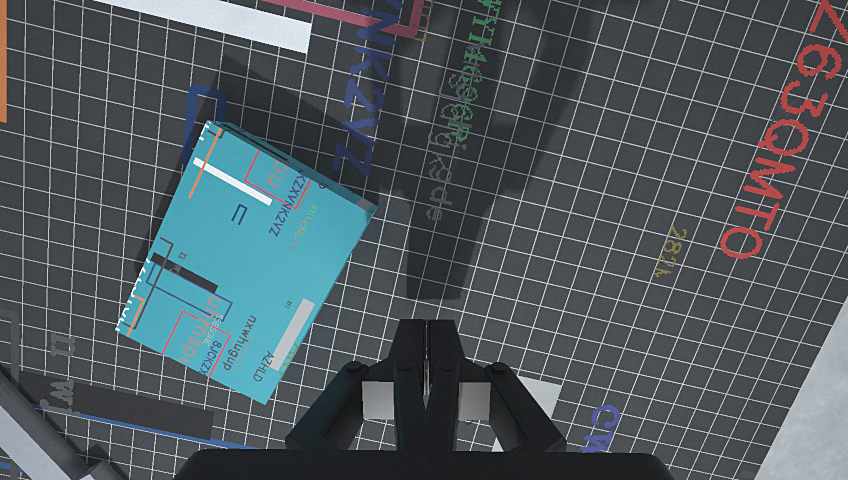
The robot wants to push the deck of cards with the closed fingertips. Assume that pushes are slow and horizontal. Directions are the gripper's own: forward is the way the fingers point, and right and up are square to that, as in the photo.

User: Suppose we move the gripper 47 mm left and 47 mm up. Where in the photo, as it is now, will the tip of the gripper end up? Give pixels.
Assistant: [297, 213]

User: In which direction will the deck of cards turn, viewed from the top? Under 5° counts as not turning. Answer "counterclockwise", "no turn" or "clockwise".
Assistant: counterclockwise
